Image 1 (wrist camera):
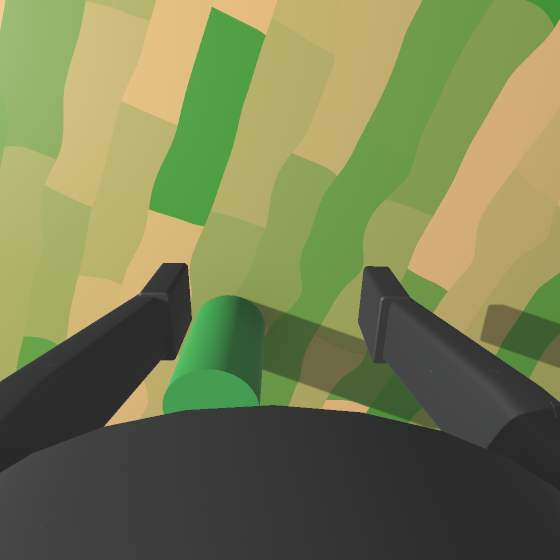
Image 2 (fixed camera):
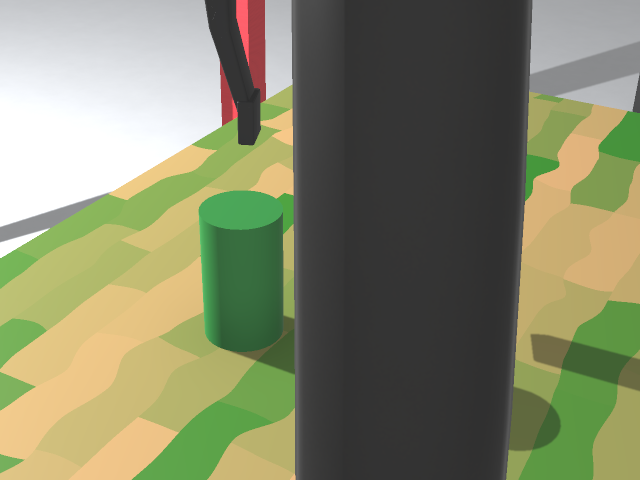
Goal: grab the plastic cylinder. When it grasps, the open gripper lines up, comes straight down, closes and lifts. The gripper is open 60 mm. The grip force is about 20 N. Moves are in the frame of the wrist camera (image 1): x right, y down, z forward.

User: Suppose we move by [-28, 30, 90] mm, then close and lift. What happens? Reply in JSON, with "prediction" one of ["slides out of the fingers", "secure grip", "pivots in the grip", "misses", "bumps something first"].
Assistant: {"prediction": "secure grip"}

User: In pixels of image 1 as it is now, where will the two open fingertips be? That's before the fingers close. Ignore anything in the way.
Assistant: [176, 339] and [280, 340]

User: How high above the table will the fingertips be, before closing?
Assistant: 15 mm
